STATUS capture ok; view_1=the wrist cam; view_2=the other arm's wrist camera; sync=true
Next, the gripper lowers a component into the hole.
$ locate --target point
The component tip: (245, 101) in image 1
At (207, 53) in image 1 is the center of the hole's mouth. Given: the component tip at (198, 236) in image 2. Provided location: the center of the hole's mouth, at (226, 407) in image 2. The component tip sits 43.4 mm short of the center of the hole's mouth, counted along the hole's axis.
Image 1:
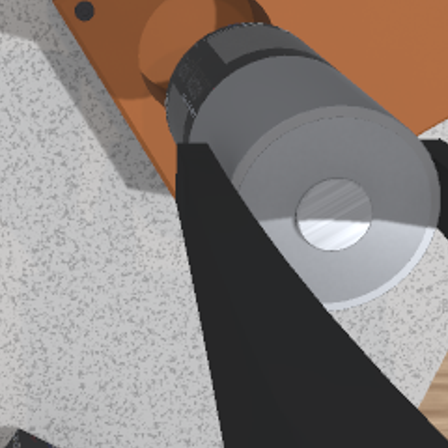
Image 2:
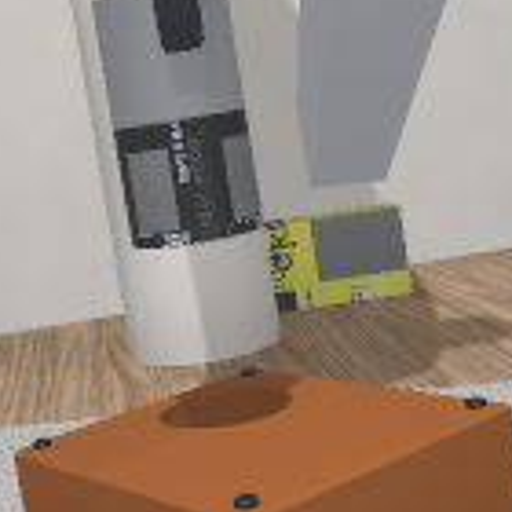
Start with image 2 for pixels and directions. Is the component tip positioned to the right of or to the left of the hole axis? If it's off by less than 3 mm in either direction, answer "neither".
neither
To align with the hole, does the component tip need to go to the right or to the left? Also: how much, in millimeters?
Left, 0.1 mm
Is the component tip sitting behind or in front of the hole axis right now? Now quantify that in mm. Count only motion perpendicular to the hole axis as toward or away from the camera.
In front, 0.1 mm
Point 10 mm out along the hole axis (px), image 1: (215, 63)
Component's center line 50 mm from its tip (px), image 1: (312, 187)
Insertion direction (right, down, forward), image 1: [-0.06, -0.31, 0.95]
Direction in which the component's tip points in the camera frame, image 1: [-0.06, -0.31, 0.95]
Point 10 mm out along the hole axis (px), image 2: (219, 368)
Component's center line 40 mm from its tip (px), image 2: (171, 76)
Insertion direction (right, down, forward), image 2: [0.17, 0.98, 0.05]
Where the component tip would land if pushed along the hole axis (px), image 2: (226, 407)
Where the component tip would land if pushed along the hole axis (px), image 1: (208, 53)
